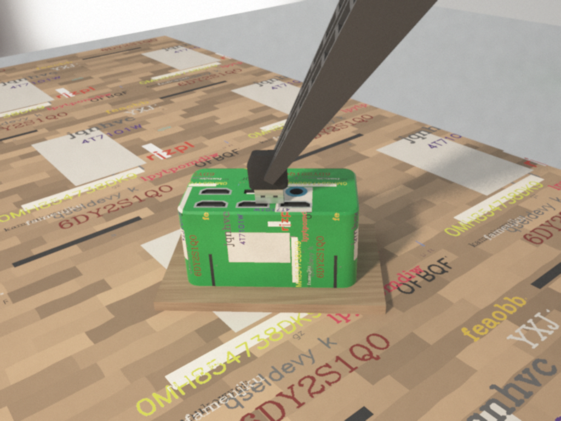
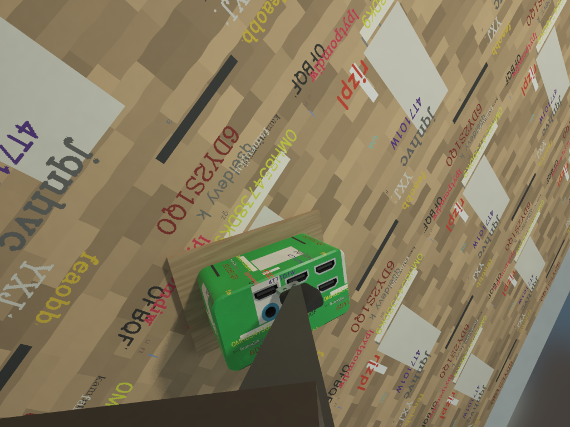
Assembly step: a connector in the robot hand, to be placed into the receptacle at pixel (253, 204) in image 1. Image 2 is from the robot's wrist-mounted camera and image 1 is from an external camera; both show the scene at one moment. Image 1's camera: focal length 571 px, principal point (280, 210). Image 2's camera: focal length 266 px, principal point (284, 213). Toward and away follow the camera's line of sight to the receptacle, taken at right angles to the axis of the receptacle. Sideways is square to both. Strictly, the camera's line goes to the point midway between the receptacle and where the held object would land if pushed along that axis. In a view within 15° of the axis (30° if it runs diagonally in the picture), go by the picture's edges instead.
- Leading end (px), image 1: (270, 201)
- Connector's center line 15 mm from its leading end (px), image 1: (267, 175)
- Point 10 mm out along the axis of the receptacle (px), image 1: (251, 186)
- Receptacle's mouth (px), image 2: (297, 279)
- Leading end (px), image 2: (286, 287)
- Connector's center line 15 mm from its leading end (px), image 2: (299, 296)
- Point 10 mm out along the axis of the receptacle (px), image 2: (306, 285)
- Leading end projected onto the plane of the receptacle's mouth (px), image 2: (286, 287)
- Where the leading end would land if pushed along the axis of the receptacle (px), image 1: (270, 202)
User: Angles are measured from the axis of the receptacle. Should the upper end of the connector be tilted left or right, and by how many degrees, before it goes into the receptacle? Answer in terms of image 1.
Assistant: Right, 2 degrees
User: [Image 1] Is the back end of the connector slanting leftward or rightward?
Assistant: It slants leftward.
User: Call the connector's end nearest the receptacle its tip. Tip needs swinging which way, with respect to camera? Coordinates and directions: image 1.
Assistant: Toward the camera.
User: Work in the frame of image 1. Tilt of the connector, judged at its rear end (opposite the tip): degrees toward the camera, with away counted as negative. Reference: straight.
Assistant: 5°
